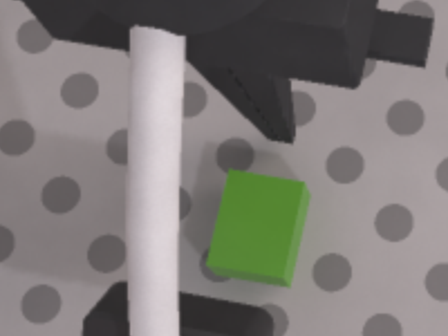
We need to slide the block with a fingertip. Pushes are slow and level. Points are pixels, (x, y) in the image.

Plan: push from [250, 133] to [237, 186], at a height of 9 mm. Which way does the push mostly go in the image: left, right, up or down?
down

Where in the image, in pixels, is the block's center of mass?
[259, 228]

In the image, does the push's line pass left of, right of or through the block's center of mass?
Left of it

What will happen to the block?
It slides, and turns counterclockwise by about 5° (seen from above).
